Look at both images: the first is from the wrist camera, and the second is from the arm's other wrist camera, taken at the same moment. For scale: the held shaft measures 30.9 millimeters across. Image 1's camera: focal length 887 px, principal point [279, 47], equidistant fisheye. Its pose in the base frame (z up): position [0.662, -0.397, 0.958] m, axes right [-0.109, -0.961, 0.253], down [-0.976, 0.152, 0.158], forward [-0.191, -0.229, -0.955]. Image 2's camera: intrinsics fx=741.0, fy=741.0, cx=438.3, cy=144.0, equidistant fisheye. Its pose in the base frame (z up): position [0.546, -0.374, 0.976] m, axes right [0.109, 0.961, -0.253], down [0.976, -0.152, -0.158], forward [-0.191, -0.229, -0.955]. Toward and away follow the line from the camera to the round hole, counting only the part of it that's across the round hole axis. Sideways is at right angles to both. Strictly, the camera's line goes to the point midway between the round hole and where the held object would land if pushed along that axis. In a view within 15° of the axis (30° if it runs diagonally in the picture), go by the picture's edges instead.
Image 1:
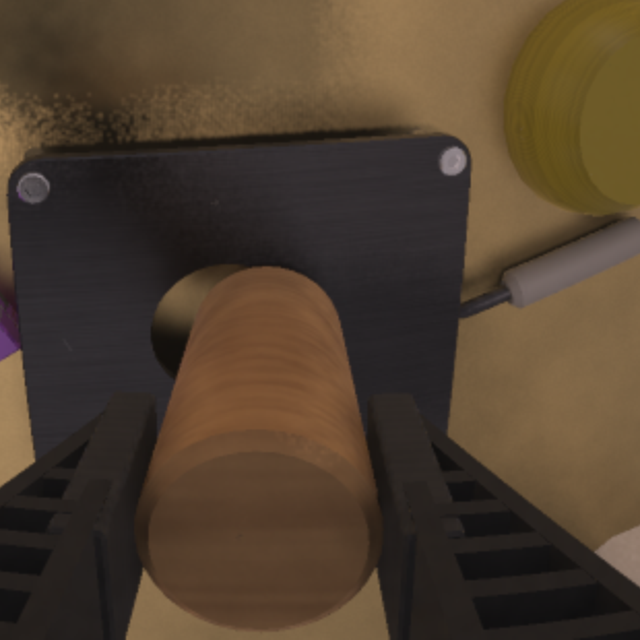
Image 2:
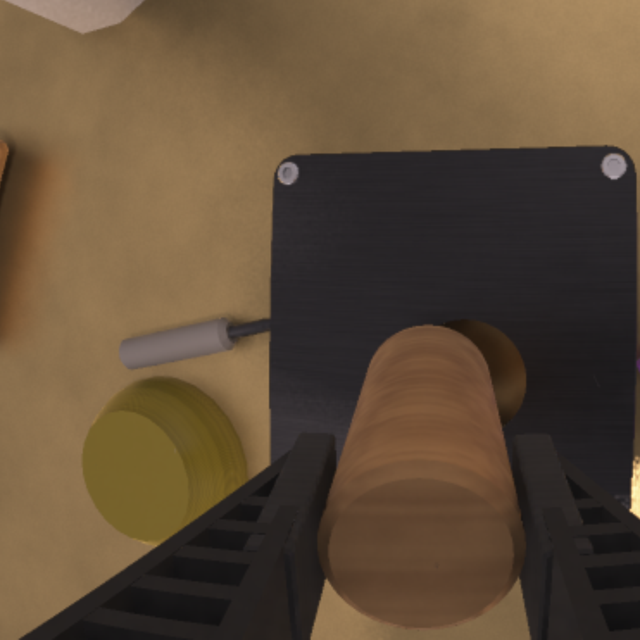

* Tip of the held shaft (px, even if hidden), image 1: [267, 334]
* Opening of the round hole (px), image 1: [223, 330]
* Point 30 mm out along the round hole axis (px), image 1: [256, 403]
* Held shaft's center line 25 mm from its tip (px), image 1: [265, 376]
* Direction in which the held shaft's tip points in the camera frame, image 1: [0.00, 0.00, 1.00]
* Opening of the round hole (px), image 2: [465, 379]
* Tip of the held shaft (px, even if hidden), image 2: [428, 382]
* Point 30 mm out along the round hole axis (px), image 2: [434, 400]
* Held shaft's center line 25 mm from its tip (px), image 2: [427, 417]
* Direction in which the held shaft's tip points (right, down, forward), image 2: [0.00, 0.00, 1.00]
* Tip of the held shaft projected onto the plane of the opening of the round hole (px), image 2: [432, 379]
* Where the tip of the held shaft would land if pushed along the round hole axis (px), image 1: [262, 325]

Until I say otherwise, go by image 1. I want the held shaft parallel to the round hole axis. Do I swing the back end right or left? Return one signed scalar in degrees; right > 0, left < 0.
9.8

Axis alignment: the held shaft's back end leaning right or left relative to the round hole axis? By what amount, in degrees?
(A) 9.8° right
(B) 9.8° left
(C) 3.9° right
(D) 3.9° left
B

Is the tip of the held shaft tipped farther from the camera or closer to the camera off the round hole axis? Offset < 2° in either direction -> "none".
Farther

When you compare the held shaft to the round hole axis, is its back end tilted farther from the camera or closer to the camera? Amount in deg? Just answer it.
14.4° closer

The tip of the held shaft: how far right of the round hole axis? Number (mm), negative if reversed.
8.0

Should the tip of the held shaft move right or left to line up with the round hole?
Left

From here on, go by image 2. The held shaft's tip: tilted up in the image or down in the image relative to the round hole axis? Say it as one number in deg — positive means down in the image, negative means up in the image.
-9.4

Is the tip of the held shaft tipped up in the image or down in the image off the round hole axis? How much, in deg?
9.4° up
